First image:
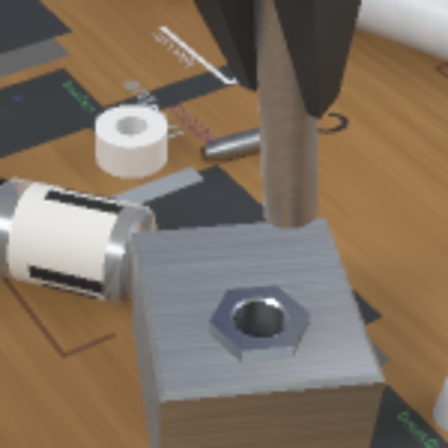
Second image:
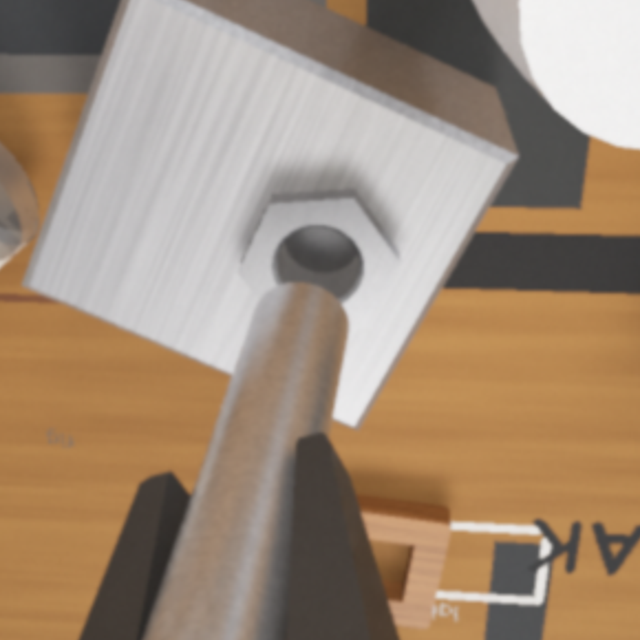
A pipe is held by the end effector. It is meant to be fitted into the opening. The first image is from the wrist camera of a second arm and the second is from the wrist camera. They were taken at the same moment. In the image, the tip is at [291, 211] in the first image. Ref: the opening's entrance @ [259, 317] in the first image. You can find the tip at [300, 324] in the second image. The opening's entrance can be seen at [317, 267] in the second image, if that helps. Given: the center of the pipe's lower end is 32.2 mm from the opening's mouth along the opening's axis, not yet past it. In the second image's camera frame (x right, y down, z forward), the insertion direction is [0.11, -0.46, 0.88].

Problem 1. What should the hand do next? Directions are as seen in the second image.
Swing the pipe's back end 3 degrees to the right and 6 degrees nearer to the camera, pivoting on its tip. Shift the pipe 1 mm to the right and 6 mm further from the camera. Then push it straight in.
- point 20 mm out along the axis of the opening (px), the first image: [266, 259]
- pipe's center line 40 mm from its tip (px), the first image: [287, 64]
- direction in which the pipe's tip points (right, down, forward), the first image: [0.14, 0.67, 0.73]
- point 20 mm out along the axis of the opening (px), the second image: [308, 324]
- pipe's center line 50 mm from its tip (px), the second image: [224, 616]
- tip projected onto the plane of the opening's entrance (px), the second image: [316, 232]
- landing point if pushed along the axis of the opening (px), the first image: [278, 308]
